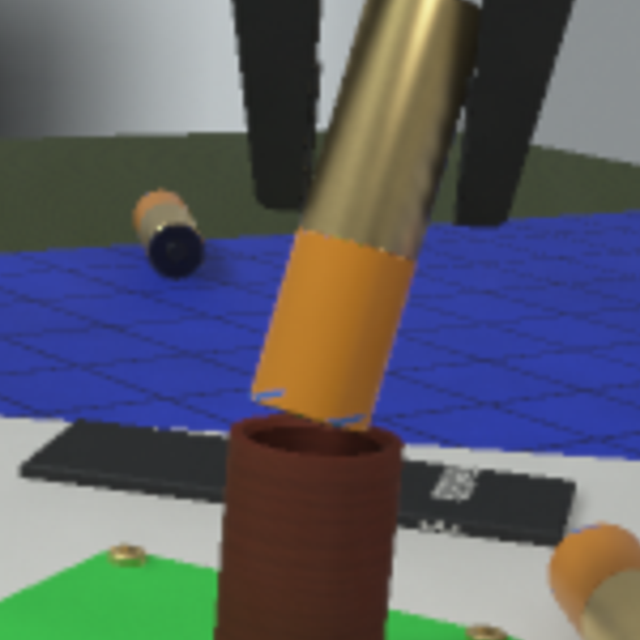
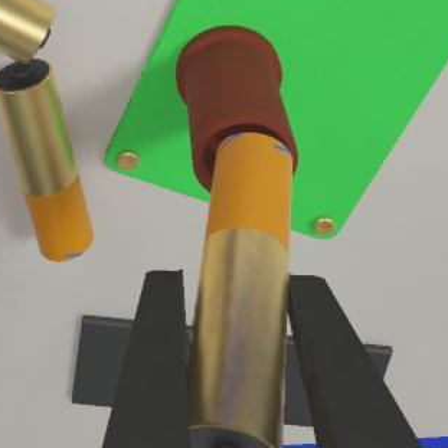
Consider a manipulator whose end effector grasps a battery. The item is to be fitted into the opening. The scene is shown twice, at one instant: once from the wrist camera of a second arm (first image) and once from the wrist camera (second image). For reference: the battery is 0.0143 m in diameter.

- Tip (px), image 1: [306, 417]
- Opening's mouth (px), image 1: [316, 436]
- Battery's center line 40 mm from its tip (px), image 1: [405, 82]
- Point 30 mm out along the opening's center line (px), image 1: [338, 181]
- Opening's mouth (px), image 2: [245, 160]
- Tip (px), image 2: [254, 157]
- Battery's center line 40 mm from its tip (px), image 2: [234, 375]
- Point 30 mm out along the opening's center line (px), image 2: [269, 285]
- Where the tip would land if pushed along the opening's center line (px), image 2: [252, 147]
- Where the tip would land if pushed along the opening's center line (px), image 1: [304, 441]
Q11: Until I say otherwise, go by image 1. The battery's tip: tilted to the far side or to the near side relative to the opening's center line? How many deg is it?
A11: Near side, 12°
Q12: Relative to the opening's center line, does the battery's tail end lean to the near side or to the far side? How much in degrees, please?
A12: Far side, 12°
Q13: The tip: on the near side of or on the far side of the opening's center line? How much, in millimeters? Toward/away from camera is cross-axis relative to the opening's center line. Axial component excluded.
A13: Near side, 3 mm
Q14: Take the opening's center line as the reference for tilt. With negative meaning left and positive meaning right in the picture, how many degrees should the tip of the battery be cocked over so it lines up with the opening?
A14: 11°
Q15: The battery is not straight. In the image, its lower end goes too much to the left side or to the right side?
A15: left
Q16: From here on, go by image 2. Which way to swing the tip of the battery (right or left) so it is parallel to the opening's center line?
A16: Left
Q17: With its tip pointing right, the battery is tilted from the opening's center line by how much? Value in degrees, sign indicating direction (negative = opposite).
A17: 14
